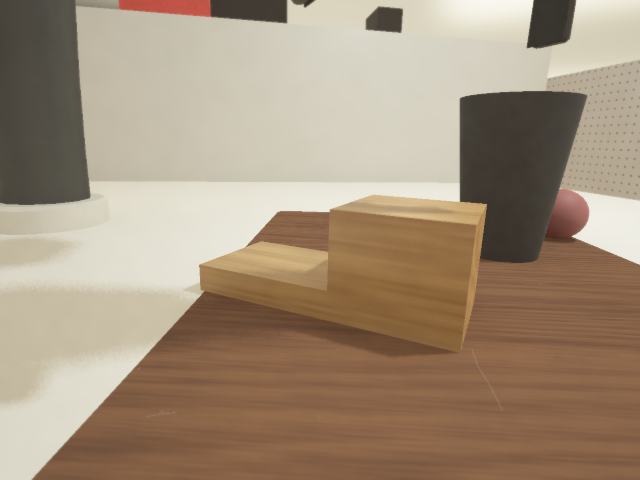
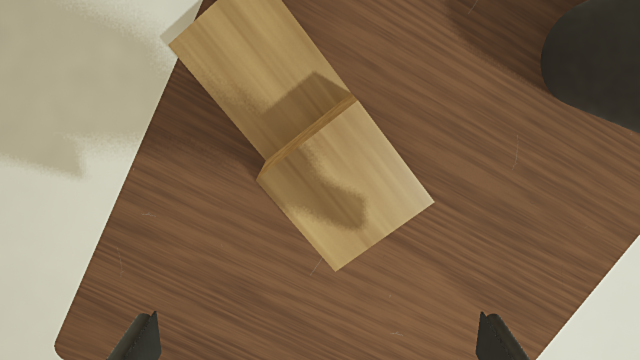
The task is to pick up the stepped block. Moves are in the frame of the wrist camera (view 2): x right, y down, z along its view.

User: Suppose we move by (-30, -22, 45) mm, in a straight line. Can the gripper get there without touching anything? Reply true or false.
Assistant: true

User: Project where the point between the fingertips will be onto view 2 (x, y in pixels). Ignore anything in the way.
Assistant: (243, 234)
